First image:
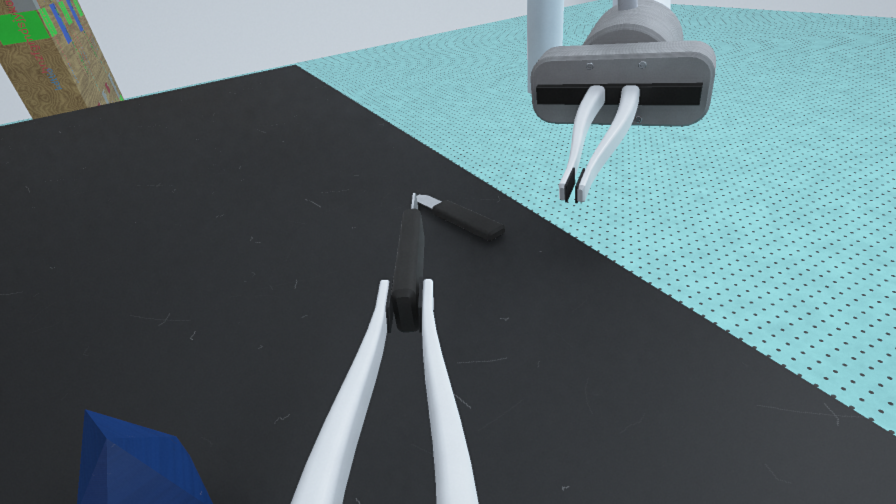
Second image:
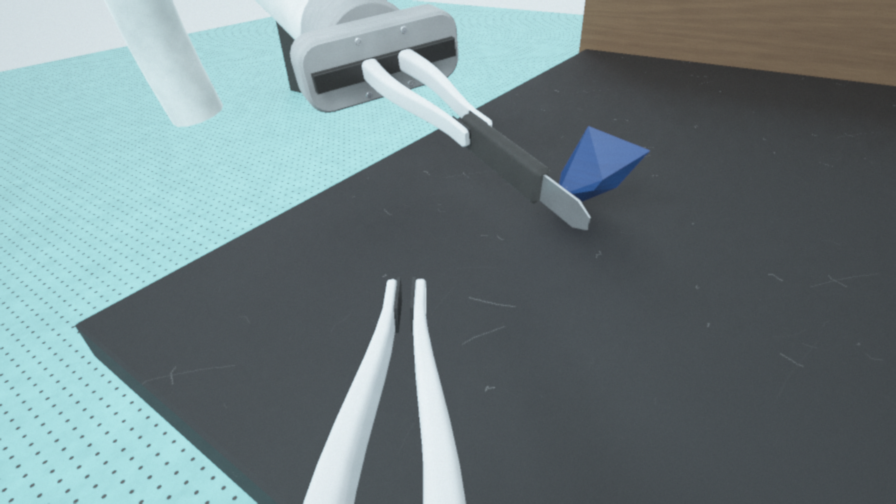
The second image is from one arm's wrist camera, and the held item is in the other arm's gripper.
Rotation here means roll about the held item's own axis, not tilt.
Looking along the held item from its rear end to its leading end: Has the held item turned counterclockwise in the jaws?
yes
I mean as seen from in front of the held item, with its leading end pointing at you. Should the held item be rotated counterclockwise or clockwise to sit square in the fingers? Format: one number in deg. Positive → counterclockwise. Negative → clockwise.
6
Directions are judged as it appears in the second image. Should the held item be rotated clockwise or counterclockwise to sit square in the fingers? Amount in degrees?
counterclockwise, 6 deg
